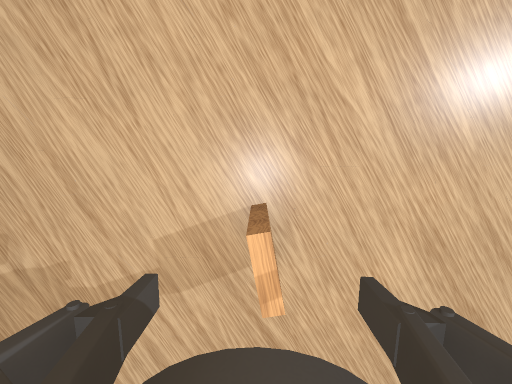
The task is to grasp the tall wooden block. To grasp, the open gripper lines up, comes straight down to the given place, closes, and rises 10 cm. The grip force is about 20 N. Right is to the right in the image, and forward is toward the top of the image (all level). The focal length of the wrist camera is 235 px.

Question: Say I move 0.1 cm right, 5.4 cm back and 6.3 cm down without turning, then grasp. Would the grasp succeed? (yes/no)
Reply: no

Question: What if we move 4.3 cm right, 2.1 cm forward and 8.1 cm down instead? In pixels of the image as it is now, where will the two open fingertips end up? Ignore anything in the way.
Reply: [248, 214] and [372, 215]

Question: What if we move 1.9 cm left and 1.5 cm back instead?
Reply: [125, 316] and [320, 319]
